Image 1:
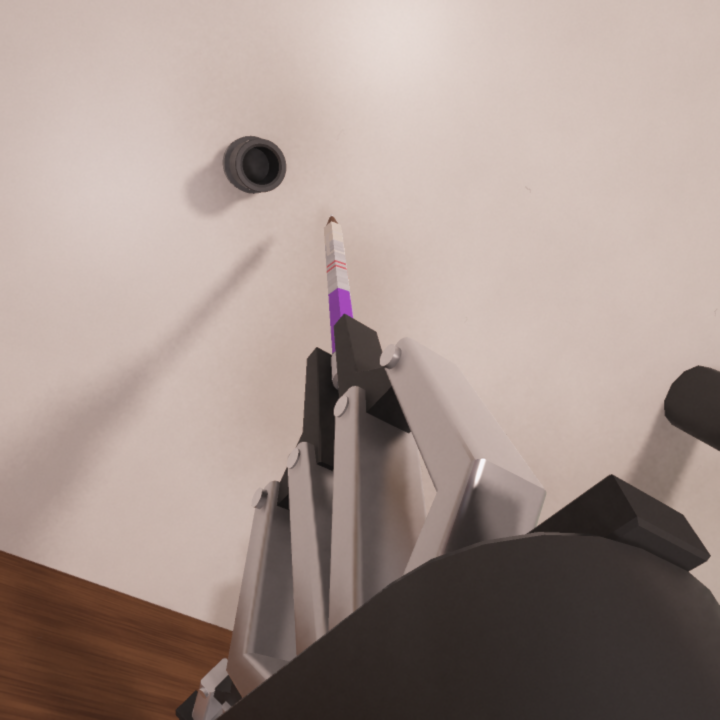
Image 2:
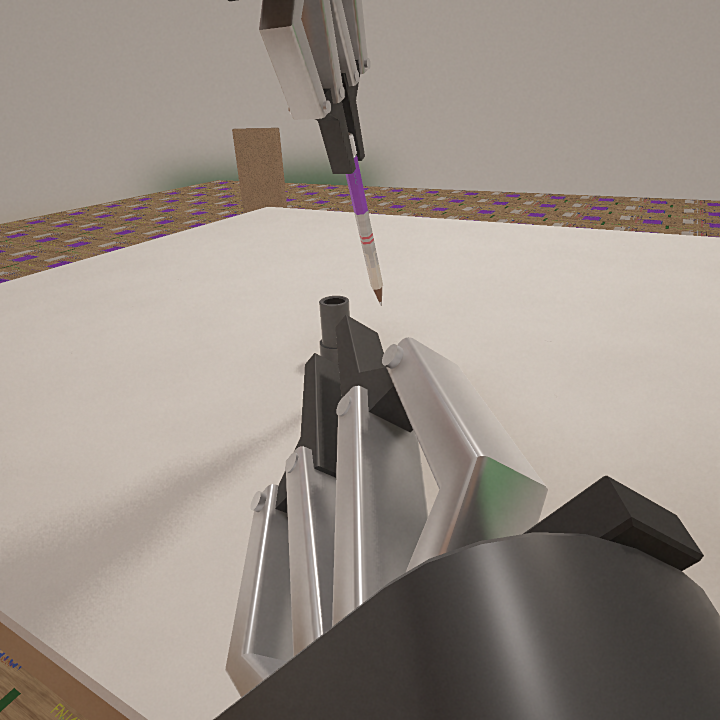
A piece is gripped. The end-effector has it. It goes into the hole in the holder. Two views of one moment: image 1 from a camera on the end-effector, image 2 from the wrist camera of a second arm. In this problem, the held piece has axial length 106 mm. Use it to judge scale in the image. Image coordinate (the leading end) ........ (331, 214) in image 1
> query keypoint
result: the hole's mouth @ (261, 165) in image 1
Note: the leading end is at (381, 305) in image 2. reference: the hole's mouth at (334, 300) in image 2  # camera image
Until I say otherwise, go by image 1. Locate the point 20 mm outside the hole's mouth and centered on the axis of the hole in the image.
(268, 166)
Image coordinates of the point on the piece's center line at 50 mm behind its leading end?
(337, 274)
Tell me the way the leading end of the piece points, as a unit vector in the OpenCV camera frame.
[-0.08, -0.60, 0.80]
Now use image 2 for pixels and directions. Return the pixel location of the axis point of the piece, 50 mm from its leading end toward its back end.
(366, 236)
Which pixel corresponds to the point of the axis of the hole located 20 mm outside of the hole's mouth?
(332, 270)
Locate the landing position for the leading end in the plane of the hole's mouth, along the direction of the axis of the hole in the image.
(381, 306)
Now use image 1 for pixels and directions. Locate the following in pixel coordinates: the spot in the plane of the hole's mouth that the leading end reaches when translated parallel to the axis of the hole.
(331, 214)
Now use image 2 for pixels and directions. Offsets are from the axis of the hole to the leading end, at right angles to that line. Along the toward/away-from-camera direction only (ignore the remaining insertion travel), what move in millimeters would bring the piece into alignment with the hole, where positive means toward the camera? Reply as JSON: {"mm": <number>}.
{"mm": -14.5}
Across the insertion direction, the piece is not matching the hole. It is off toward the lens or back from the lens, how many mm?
Toward the lens, 14.5 mm.
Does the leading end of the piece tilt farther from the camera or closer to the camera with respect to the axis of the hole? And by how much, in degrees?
Farther, 19 deg
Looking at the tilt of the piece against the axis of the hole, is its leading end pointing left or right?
Right
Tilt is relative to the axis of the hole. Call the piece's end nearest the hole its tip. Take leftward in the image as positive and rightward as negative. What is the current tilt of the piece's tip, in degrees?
-9°
